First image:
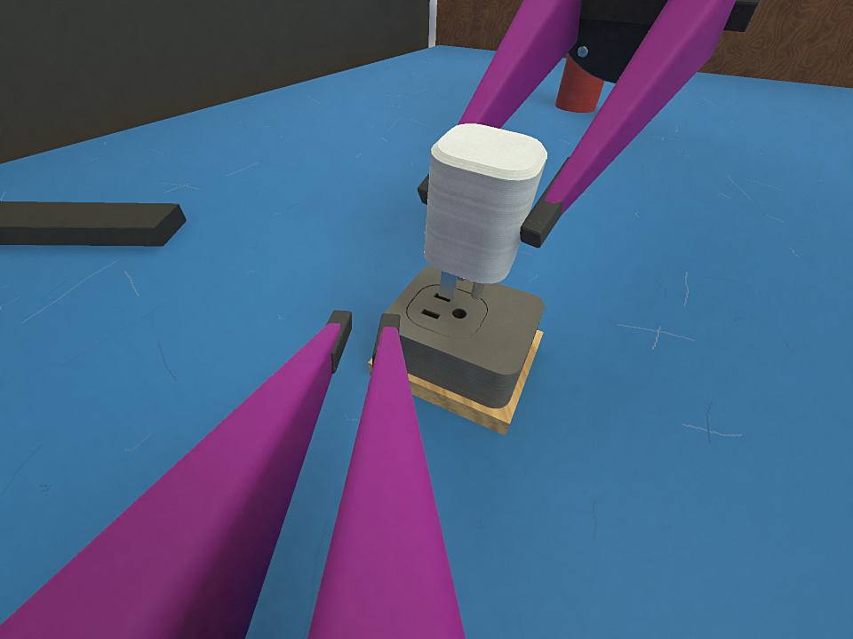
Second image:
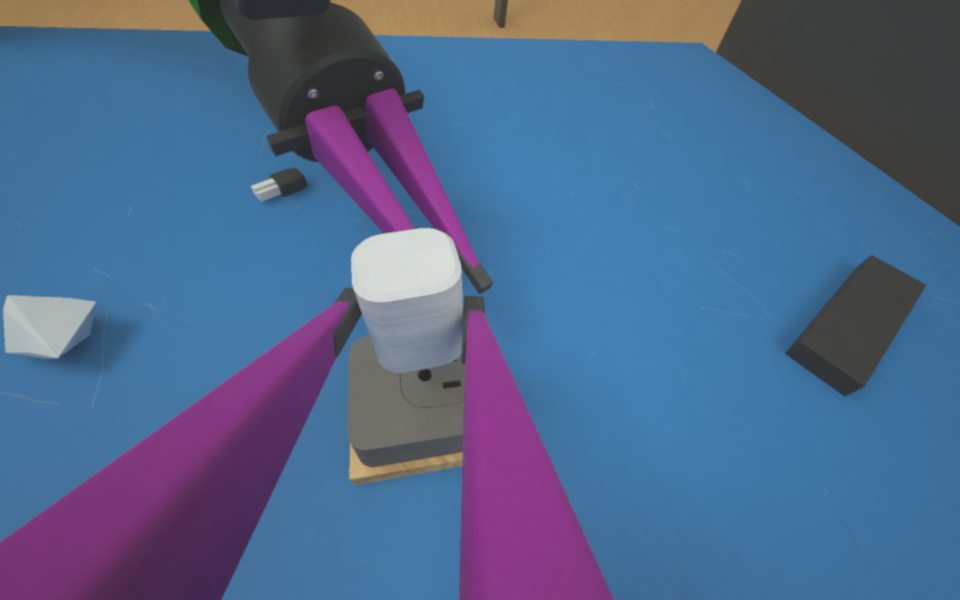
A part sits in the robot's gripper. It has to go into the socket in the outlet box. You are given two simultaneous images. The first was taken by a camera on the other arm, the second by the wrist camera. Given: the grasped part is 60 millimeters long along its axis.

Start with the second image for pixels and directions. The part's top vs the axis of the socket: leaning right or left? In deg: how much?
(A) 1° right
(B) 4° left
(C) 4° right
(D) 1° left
B
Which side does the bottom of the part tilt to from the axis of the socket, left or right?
Right
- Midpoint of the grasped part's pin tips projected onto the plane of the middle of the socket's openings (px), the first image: x=460, y=311
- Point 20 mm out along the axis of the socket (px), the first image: x=450, y=272
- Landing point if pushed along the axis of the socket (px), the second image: x=425, y=377
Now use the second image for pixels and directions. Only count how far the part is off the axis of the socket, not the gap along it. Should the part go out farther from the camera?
Yes
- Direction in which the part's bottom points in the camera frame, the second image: [-0.01, 0.66, 0.75]
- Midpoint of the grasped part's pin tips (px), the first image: x=463, y=291
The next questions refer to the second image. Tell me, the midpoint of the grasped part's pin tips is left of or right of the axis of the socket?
Left
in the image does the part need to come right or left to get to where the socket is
right
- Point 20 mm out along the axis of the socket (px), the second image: x=438, y=349
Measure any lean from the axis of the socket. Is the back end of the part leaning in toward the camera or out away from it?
away
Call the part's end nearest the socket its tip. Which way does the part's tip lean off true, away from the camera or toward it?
Toward
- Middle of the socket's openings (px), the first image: x=447, y=309
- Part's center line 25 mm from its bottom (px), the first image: x=472, y=243
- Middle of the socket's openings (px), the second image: x=438, y=372
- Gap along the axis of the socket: 11 mm
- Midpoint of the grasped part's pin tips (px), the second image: x=424, y=365
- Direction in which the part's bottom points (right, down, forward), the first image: [-0.06, 0.65, 0.75]
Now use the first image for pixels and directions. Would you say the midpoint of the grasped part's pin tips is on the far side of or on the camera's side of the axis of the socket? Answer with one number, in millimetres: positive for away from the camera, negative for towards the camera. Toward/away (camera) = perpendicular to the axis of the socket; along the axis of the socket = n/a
0
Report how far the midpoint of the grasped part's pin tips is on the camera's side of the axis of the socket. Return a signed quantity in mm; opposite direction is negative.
0
